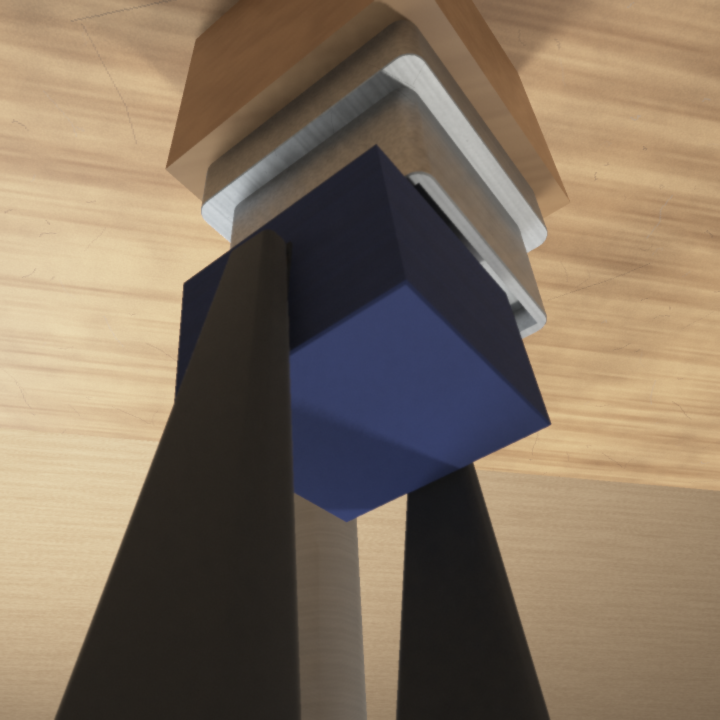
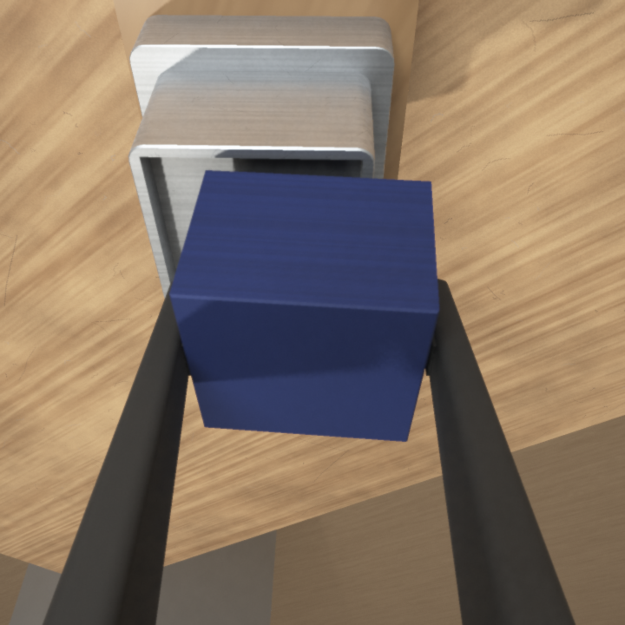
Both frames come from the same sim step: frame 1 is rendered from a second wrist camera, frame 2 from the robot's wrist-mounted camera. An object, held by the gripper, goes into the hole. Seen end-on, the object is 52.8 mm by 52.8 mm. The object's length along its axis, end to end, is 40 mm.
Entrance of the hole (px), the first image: (389, 313)
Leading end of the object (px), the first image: (350, 286)
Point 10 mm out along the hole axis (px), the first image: (392, 342)
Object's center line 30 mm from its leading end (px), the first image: (365, 387)
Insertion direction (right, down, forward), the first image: [-0.04, -0.74, 0.67]
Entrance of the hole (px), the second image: (258, 242)
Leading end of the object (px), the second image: (316, 254)
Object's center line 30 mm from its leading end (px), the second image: (307, 344)
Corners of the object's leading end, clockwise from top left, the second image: (205, 168), (431, 180), (405, 322), (228, 311)
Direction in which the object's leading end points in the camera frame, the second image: [0.08, -0.77, 0.63]
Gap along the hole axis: 4 mm
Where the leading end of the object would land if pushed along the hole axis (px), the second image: (317, 243)
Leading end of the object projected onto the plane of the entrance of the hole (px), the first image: (350, 275)
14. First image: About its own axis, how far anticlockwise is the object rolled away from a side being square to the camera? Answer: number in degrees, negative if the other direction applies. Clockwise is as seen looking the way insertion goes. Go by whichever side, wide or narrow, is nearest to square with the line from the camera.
31
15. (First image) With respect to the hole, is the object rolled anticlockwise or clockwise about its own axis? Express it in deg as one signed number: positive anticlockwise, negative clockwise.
0
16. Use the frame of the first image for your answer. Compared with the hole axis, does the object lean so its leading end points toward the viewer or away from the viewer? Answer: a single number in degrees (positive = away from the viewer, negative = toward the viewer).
-1
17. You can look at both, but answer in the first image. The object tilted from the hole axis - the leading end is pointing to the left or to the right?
Left
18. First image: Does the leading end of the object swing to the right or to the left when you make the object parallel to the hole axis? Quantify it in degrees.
Right, 3°
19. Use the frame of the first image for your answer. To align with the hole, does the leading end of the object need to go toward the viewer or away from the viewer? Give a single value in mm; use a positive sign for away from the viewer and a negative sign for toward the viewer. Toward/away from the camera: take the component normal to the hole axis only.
13
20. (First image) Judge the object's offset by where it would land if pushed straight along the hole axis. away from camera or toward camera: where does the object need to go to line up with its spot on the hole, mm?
away from camera, 13 mm
